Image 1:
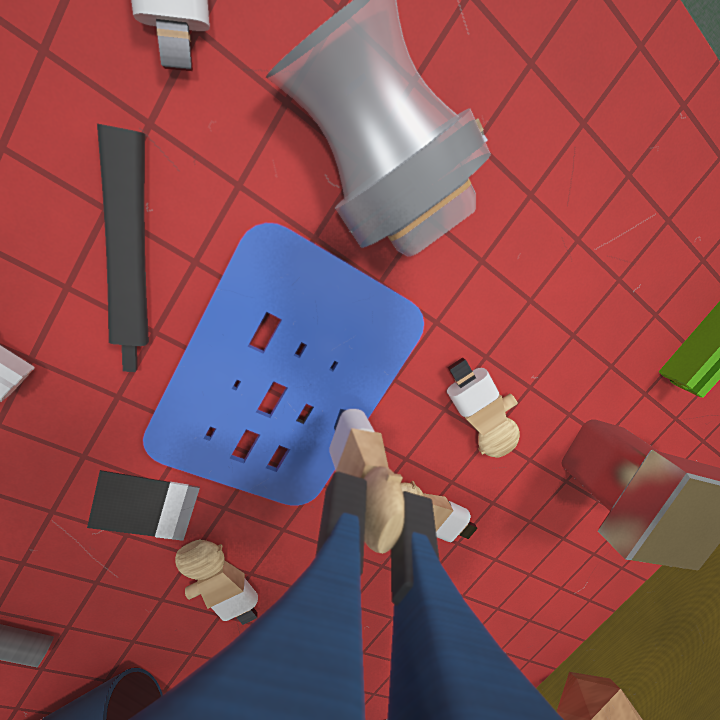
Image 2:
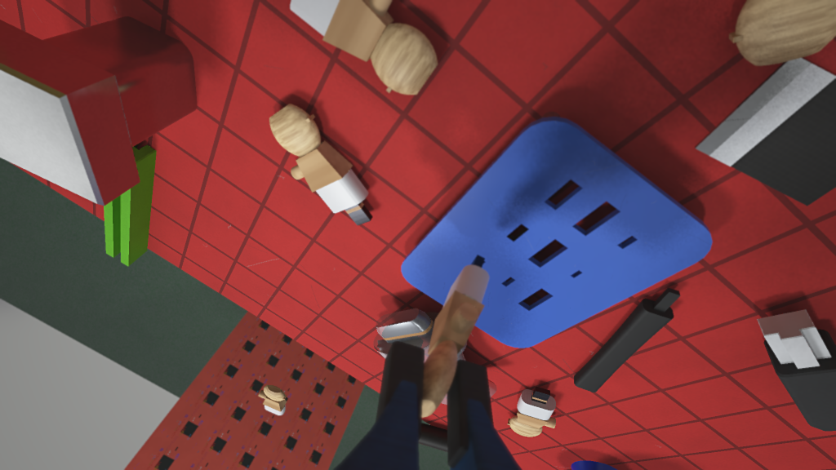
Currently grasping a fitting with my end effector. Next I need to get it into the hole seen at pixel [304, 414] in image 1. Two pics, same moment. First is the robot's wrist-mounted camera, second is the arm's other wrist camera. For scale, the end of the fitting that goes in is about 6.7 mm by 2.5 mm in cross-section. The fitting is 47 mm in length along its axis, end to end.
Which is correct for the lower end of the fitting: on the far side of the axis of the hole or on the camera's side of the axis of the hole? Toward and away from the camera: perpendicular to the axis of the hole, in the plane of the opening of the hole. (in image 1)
Camera's side
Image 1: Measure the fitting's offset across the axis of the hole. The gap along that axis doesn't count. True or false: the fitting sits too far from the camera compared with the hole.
False
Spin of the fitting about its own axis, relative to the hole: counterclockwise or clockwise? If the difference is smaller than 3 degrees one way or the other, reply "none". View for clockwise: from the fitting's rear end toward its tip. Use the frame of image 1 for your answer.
Counterclockwise
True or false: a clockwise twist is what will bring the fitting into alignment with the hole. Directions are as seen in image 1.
True
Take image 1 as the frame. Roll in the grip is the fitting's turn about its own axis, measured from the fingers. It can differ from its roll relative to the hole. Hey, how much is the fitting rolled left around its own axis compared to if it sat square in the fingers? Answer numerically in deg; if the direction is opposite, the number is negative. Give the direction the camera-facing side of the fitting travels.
+1.5
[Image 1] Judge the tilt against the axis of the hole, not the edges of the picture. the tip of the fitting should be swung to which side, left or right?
right
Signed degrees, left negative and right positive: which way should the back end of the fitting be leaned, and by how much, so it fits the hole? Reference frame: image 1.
-3.2°
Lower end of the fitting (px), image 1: [340, 418]
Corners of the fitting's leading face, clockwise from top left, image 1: [340, 408], [347, 409], [341, 428], [333, 427]
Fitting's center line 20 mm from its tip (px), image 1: [357, 456]
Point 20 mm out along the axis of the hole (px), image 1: [310, 448]
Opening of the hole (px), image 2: [517, 233]
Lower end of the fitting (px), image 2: [476, 262]
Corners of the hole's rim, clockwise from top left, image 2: [506, 236], [521, 223], [529, 229], [513, 241]
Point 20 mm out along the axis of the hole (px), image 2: [509, 279]
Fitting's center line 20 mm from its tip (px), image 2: [458, 313]
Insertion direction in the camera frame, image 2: [0.30, -0.63, 0.71]
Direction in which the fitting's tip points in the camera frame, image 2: [0.35, -0.62, 0.70]
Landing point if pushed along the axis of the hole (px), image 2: [483, 236]
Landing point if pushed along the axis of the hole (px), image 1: [334, 400]
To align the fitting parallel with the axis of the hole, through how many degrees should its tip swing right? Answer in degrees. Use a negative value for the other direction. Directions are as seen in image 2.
-3.3
